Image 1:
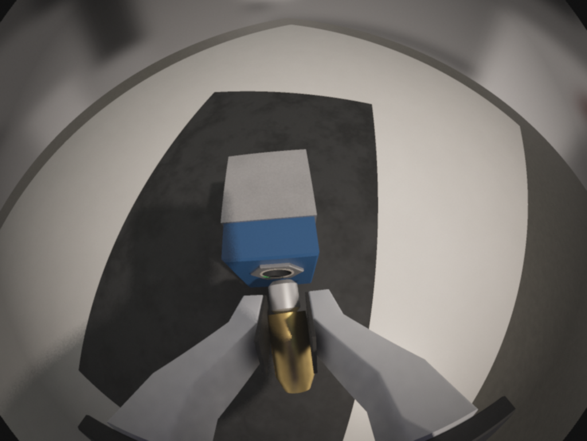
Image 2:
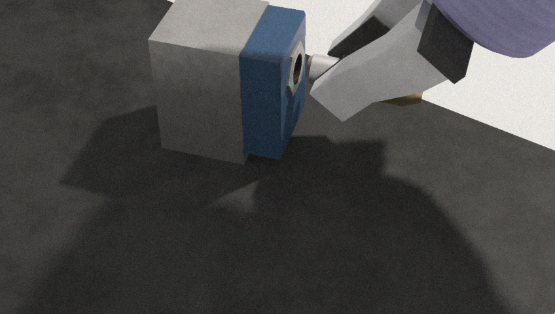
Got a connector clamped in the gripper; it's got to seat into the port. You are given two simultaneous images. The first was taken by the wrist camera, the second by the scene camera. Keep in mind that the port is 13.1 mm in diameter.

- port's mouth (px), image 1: (277, 273)
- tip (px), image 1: (282, 281)
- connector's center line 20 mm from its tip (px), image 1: (288, 326)
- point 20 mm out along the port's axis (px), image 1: (279, 318)
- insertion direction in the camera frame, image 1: [-0.08, -0.87, 0.49]
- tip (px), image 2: (307, 67)
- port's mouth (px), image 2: (297, 69)
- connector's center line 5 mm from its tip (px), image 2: (319, 69)
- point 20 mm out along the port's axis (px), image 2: (344, 77)
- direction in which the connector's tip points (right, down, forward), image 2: [-0.97, -0.20, 0.14]
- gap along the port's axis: 3.7 mm
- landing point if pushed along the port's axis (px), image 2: (298, 66)
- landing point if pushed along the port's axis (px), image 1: (281, 273)
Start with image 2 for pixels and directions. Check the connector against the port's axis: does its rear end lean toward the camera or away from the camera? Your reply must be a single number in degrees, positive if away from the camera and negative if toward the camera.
5
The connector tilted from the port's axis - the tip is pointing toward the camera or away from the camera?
toward
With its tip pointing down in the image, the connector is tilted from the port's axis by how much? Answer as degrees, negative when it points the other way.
-1
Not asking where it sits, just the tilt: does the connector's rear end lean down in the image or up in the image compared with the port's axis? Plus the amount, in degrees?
1° down
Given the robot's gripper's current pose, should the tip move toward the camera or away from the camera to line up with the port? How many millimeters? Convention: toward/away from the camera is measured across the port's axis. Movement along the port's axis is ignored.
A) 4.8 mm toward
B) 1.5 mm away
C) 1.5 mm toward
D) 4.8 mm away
C
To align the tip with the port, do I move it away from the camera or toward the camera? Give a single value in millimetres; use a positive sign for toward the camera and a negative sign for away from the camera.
1.5
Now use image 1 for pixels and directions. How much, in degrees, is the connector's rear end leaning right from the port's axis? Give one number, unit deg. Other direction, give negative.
4
